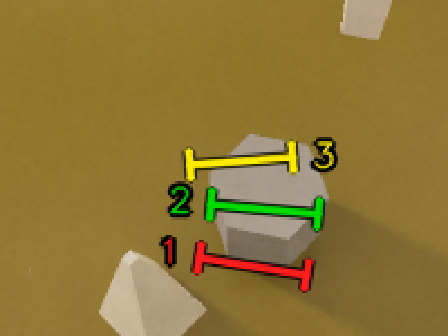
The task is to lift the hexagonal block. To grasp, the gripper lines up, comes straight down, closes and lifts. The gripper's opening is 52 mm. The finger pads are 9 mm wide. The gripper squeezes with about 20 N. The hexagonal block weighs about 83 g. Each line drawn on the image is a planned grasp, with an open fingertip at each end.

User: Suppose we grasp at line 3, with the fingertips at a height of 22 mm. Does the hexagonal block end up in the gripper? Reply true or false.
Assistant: false
